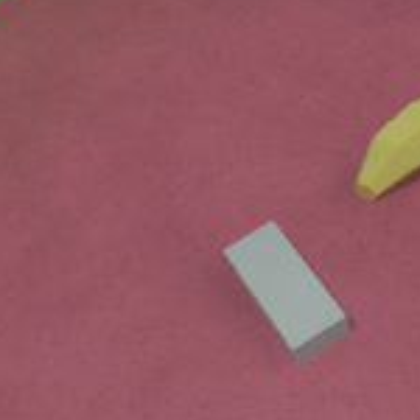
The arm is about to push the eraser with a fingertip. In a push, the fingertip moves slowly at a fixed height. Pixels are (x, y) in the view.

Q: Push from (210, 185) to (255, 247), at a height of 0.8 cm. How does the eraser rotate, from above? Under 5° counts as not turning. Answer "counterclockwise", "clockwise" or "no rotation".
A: no rotation
